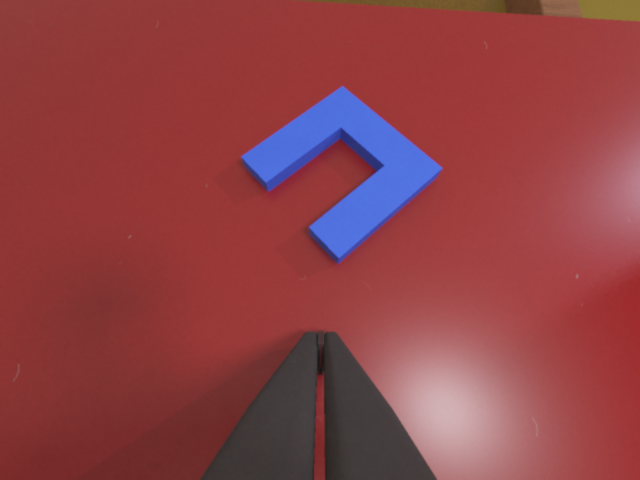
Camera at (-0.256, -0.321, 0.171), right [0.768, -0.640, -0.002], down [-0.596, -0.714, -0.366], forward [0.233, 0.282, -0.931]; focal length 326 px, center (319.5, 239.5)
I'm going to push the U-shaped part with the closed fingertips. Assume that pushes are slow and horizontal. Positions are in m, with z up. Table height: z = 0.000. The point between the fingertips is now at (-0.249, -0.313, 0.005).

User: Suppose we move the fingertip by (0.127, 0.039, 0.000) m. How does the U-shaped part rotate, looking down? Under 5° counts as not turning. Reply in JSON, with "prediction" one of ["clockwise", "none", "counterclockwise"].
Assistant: {"prediction": "counterclockwise"}
